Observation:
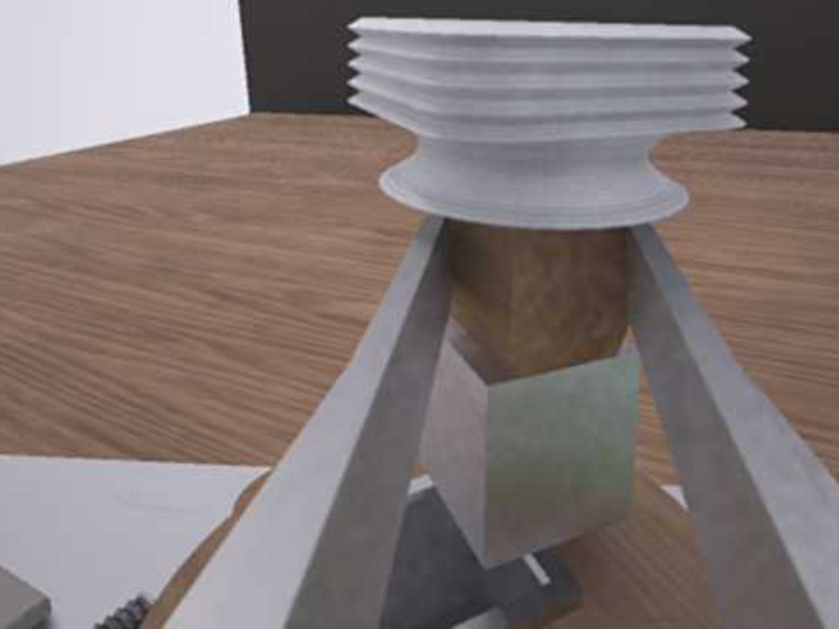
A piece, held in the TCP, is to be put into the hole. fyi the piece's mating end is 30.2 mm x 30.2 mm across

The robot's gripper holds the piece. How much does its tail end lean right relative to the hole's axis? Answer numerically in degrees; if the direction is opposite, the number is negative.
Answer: 5
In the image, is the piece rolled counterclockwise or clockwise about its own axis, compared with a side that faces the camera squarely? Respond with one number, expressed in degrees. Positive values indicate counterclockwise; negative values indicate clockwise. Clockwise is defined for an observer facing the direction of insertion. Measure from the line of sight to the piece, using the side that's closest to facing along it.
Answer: 30
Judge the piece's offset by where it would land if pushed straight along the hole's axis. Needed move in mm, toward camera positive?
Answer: 4.8 mm
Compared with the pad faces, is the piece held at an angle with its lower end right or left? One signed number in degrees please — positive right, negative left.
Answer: -4
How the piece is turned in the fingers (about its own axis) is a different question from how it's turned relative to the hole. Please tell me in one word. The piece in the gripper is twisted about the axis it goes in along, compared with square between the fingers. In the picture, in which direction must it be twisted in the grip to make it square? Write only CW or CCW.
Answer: CW
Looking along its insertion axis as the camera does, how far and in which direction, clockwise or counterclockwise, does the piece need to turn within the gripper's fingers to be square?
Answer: It needs to turn 29° clockwise in the fingers.
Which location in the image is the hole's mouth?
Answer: (427, 553)
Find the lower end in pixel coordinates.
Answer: (519, 492)
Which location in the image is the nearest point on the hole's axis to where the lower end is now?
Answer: (424, 519)
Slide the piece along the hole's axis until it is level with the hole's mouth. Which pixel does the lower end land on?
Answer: (521, 525)
